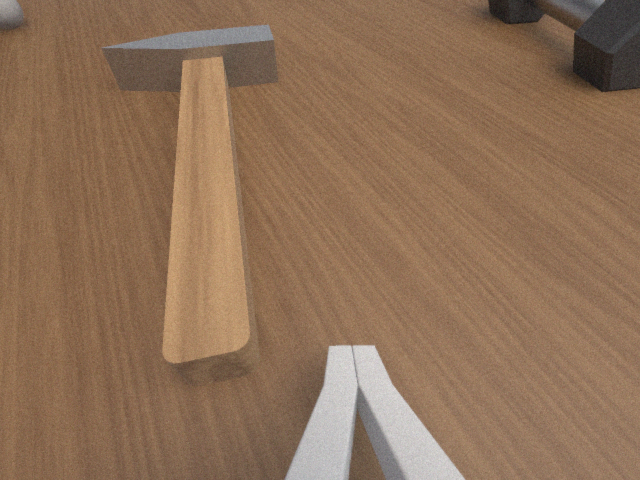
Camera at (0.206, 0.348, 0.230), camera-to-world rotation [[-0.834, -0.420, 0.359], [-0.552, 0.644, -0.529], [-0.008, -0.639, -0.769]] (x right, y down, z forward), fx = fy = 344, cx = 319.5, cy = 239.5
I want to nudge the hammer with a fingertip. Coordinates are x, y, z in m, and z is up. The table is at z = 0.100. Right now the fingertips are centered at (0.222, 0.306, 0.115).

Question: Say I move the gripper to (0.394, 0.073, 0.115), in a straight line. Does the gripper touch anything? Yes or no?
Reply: No

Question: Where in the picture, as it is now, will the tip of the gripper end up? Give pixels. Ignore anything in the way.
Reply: (315, 31)

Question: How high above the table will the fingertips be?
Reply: 0.015 m

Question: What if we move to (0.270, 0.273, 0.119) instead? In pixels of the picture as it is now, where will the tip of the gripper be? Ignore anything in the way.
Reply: (294, 229)

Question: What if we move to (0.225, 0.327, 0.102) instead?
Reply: (312, 417)

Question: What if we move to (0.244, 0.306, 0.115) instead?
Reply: (298, 324)
